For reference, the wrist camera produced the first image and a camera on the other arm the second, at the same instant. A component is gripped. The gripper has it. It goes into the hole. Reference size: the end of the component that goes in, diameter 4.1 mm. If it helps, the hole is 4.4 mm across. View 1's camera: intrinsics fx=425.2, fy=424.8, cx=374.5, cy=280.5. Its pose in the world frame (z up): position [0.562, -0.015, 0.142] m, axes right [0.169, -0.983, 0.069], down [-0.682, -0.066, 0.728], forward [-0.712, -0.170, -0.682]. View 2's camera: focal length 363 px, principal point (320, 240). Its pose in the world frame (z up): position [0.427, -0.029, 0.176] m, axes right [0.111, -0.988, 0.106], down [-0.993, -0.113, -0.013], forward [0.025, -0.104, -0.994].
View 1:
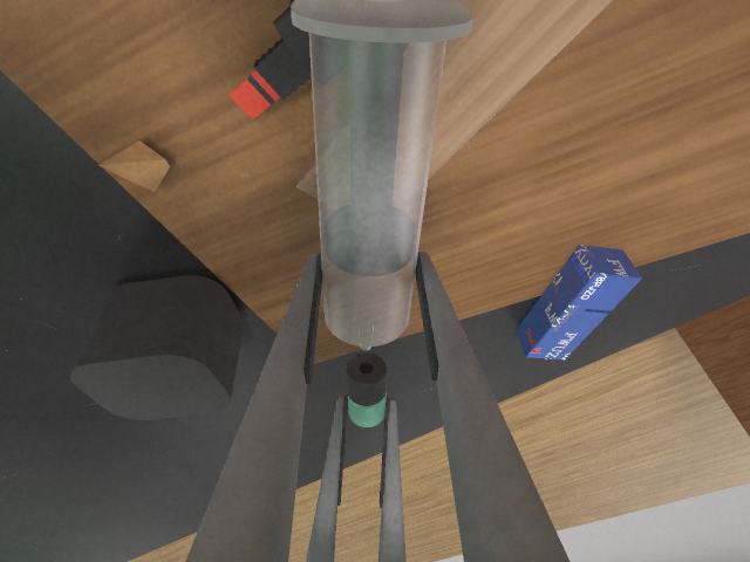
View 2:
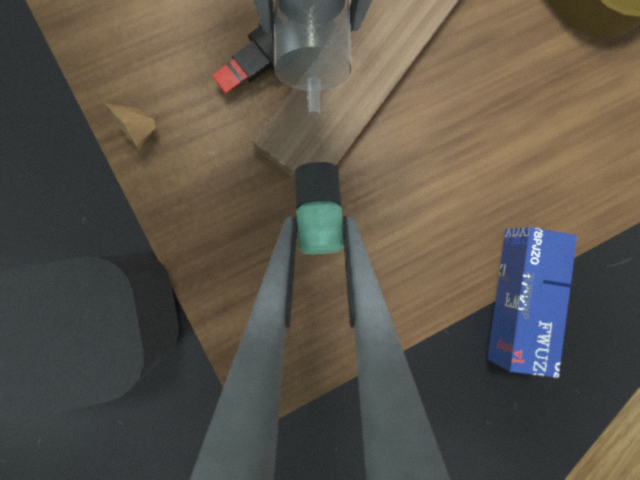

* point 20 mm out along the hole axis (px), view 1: (365, 321)
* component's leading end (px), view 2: (313, 114)
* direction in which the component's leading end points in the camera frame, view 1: [-0.04, 0.75, 0.66]
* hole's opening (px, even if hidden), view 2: (316, 169)

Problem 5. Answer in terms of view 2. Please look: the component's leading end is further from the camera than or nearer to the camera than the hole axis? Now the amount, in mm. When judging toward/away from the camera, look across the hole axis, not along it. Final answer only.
nearer, 4.3 mm
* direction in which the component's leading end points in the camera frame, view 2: [0.02, 0.99, -0.11]
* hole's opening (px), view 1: (366, 367)
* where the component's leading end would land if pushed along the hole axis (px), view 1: (366, 379)
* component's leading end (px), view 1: (365, 346)
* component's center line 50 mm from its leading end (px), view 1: (372, 185)
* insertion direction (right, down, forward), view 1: [0.00, 0.78, 0.63]
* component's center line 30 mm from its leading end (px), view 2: (312, 15)
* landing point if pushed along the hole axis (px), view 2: (317, 163)

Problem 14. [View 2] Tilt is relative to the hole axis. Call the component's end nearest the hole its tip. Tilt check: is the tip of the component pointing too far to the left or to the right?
left

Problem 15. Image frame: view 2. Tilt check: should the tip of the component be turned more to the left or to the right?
right
